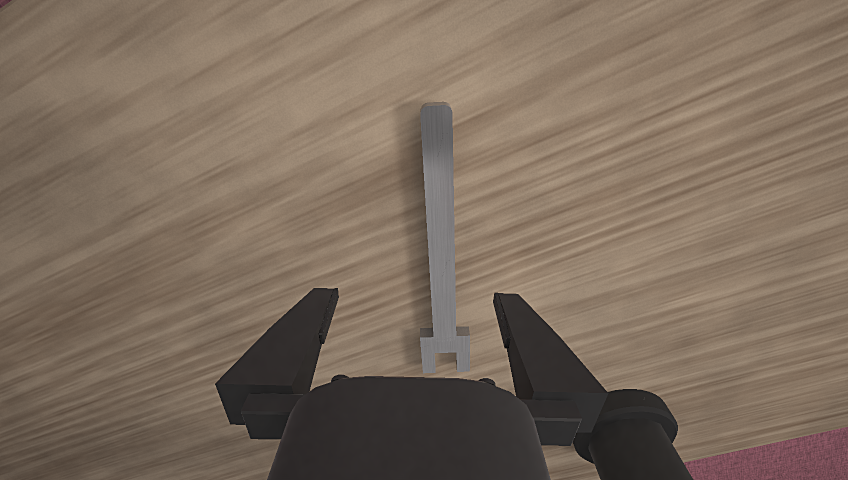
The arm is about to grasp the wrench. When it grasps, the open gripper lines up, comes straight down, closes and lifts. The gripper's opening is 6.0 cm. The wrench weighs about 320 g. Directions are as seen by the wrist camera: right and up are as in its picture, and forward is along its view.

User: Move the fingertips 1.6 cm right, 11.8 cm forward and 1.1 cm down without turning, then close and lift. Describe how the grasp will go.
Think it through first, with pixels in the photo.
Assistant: Open fingertips: [400, 283] and [484, 286]
Their height above the table: 0.5 cm
Way in: clear.
The fingers overlap it by 0.6 cm from their tips.
Width at the pads: 1.7 cm
Once gripped, the pads press on it about 5° from head-on.
Weight: about 320 g
Center of mass: [442, 274], 1.0 cm horizontally from the middle of where it's gripped
The pads can hold that.
Answer: It's held firmly, and lifts cleanly.

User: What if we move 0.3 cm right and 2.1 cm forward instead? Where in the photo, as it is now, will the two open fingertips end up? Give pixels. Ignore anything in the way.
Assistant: [356, 285] and [491, 289]

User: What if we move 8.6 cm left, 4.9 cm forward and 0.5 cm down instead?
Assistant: [194, 287] and [310, 291]

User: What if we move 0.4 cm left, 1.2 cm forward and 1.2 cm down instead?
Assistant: [336, 317] and [479, 321]

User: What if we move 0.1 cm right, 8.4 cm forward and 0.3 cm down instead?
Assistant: [372, 277] and [469, 279]
